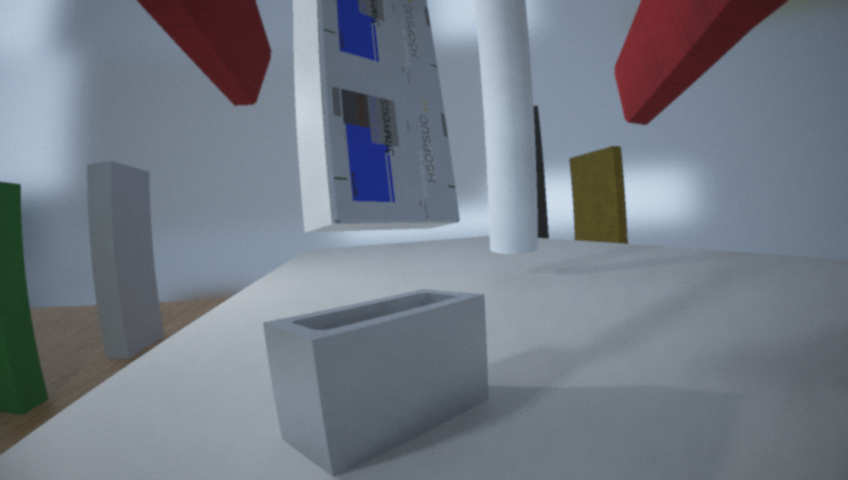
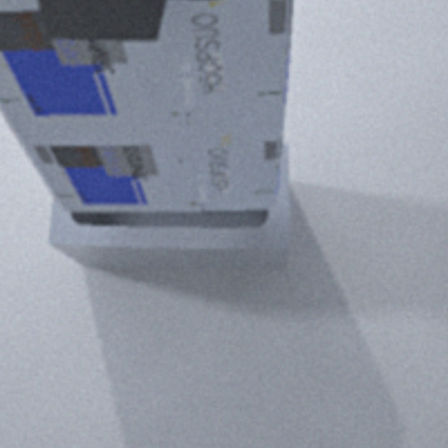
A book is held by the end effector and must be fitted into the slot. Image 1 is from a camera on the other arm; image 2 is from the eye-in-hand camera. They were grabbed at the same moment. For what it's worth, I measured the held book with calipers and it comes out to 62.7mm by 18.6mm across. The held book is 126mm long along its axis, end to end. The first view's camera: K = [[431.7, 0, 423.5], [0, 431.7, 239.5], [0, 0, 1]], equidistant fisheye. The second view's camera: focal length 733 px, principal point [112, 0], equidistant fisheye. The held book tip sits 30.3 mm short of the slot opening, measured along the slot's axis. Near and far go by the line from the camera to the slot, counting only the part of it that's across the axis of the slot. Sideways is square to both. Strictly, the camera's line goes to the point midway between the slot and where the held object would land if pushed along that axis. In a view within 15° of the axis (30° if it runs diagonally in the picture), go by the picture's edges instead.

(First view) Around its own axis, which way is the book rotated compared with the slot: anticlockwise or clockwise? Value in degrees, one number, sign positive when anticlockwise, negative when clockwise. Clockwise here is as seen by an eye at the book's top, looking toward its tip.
2
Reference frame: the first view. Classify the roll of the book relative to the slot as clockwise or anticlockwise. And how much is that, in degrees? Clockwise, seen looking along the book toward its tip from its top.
2° anticlockwise
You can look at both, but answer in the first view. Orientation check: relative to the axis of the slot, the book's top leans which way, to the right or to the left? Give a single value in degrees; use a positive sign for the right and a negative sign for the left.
-3
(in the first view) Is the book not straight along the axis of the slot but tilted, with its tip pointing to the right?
yes
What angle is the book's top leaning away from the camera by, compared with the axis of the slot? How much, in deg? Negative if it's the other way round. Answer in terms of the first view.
7
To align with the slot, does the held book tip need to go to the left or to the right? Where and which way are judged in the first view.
left
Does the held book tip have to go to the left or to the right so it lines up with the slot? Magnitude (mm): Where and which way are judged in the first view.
5.9 mm left
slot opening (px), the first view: [380, 308]
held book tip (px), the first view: [390, 226]
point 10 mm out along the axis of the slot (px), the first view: [378, 282]
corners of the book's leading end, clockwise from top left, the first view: [306, 232], [333, 224], [460, 222], [430, 228]
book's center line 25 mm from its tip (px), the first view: [382, 161]
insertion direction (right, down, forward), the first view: [0.07, 1.00, 0.05]
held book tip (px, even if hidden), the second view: [168, 183]
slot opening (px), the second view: [168, 195]
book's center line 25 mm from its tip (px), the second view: [159, 147]
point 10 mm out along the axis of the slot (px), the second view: [164, 187]
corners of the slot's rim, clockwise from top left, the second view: [75, 163], [268, 162], [268, 227], [69, 224]
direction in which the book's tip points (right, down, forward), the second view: [0.16, 0.59, 0.79]
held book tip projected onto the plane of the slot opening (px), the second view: [180, 207]
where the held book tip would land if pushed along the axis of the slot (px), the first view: [396, 307]
